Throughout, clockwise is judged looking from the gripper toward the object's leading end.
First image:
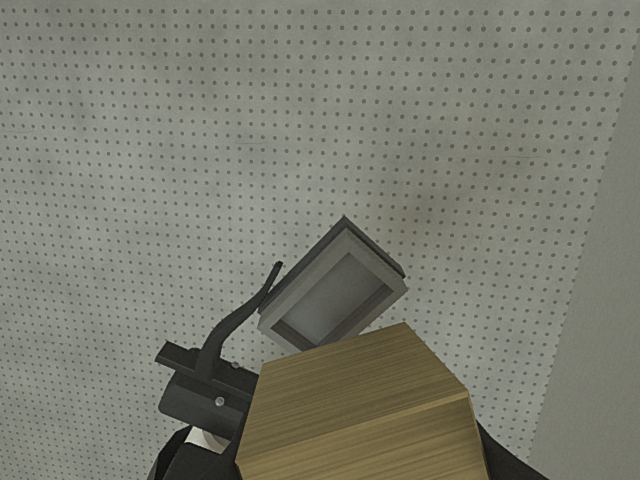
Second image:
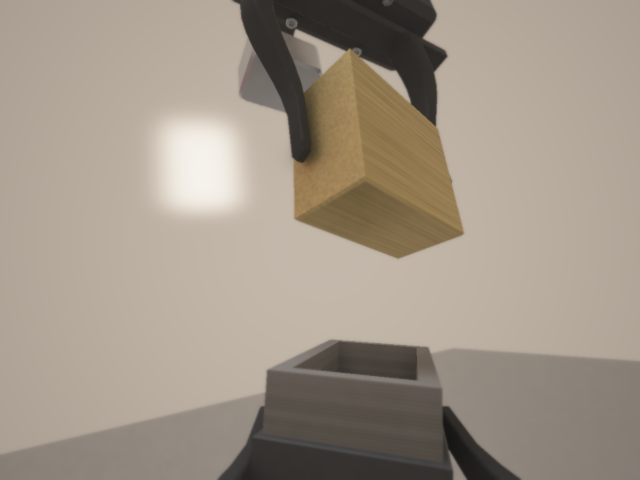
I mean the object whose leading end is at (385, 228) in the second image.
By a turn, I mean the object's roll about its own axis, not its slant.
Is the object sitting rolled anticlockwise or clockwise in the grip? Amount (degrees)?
15° anticlockwise

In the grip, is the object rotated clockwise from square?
no
